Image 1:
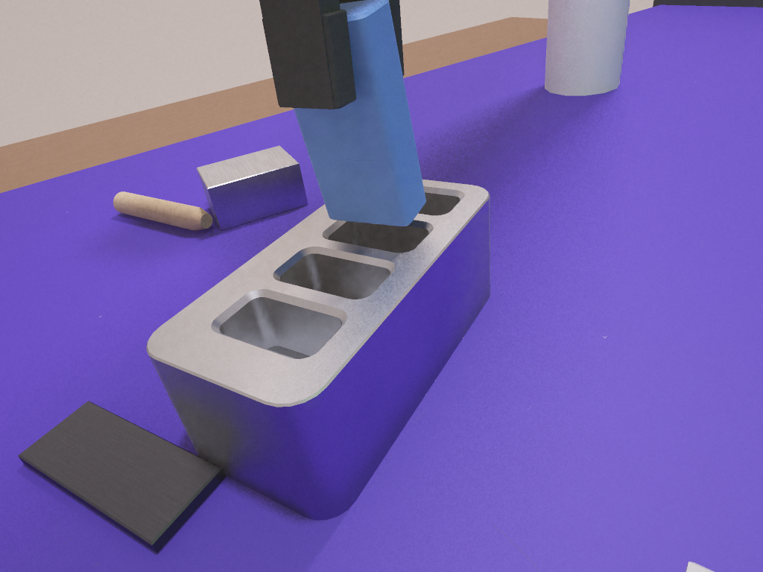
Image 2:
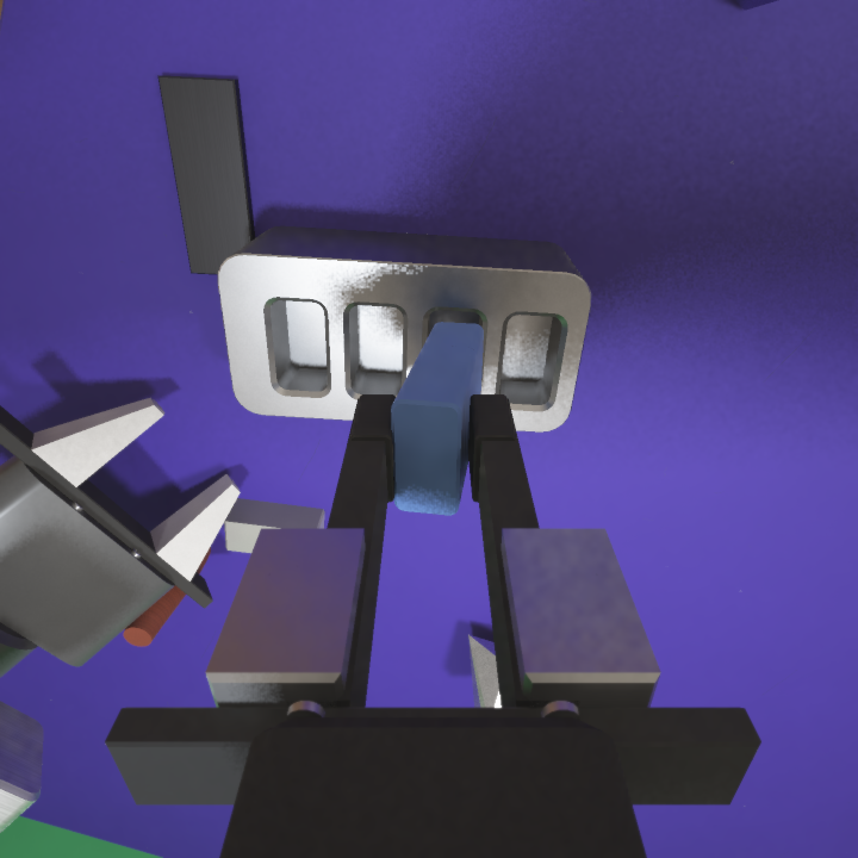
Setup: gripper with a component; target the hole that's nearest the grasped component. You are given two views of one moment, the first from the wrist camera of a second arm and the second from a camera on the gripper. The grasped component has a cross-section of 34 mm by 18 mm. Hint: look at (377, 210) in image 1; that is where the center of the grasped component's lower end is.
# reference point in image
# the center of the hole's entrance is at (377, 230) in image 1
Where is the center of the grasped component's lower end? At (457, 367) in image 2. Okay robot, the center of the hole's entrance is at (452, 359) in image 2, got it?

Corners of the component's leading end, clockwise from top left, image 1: (350, 196), (426, 201), (407, 227), (329, 219)
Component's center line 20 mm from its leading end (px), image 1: (364, 161)
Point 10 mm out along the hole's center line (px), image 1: (373, 206)
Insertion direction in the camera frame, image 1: [0.12, 0.82, 0.56]
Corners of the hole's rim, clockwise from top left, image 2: (428, 311), (483, 314), (475, 403), (424, 400)
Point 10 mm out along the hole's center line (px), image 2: (452, 370)
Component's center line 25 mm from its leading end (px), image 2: (447, 395)
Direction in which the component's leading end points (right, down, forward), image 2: [0.16, -0.46, 0.87]
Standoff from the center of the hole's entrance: 7.4 mm
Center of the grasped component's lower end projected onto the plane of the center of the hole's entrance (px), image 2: (457, 359)
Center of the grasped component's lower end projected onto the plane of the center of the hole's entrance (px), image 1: (379, 228)

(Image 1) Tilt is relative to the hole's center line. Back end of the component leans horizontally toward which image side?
Left

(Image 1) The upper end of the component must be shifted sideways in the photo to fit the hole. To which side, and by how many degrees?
Right, 6°

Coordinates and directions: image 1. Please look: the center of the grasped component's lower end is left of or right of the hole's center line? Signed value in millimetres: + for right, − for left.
1.1

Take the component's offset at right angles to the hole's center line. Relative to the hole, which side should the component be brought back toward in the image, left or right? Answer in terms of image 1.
Left

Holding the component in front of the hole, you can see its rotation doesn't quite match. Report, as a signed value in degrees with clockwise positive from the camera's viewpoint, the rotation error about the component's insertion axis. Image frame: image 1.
-3 degrees

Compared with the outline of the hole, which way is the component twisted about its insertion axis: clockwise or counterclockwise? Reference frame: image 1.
It's twisted counterclockwise.

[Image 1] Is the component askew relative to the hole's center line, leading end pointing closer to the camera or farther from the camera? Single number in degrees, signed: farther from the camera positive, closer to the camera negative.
5

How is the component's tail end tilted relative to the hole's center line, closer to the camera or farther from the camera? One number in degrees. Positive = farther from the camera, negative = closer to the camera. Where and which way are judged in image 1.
-5

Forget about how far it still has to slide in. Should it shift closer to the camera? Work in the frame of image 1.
Yes

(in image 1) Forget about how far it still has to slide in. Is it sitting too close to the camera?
No

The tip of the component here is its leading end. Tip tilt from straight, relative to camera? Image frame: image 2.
2° away from the camera.

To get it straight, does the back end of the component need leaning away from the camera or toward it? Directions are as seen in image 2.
Away from the camera
